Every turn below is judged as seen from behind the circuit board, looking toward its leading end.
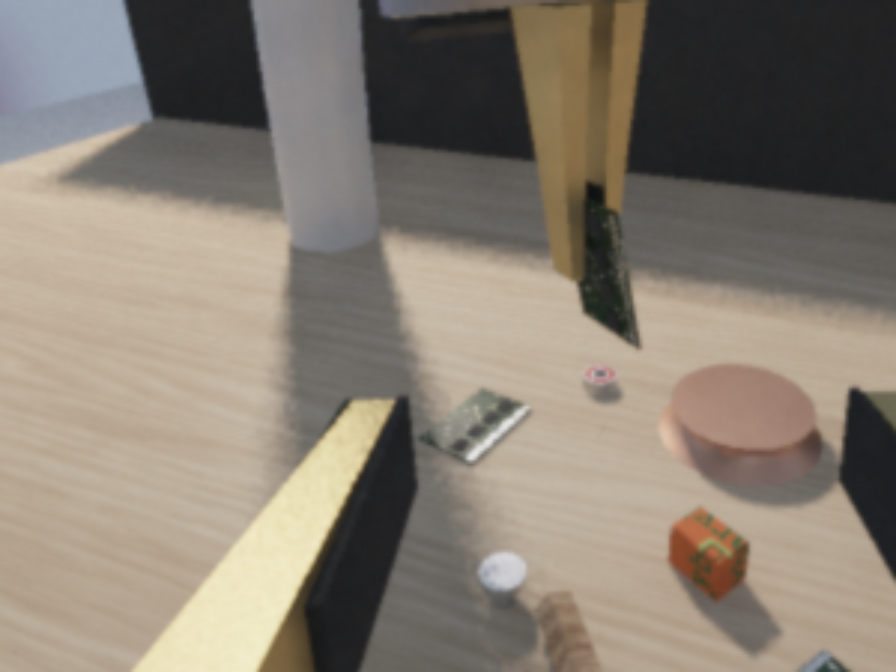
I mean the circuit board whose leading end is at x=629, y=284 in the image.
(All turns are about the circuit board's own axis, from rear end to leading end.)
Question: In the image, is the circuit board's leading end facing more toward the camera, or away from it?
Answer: Toward

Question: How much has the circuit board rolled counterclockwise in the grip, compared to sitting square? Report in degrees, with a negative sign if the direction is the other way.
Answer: -11

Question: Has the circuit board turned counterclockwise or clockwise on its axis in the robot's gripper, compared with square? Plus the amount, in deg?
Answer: 11 degrees clockwise
